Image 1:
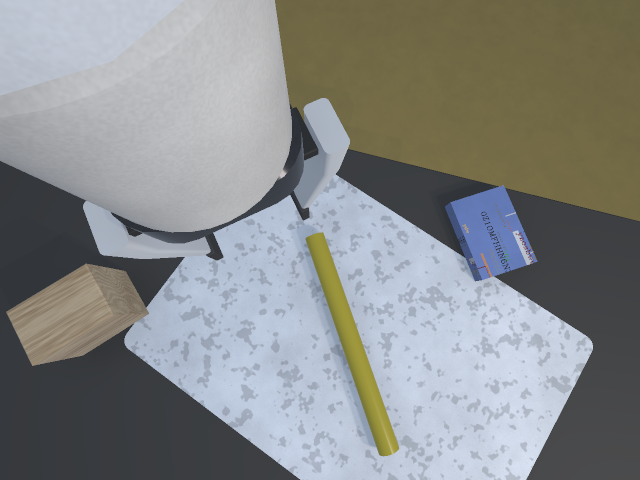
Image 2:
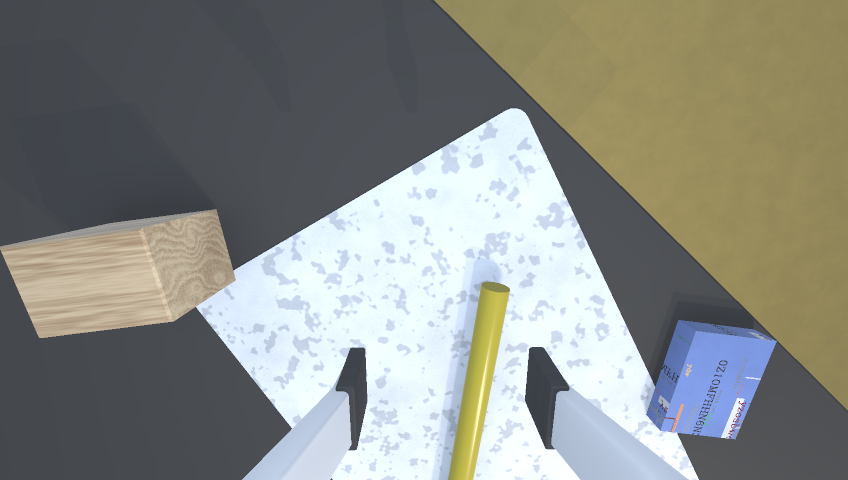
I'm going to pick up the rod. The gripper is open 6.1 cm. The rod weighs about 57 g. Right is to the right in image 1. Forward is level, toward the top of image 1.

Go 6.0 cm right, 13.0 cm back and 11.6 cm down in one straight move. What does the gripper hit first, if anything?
The rod
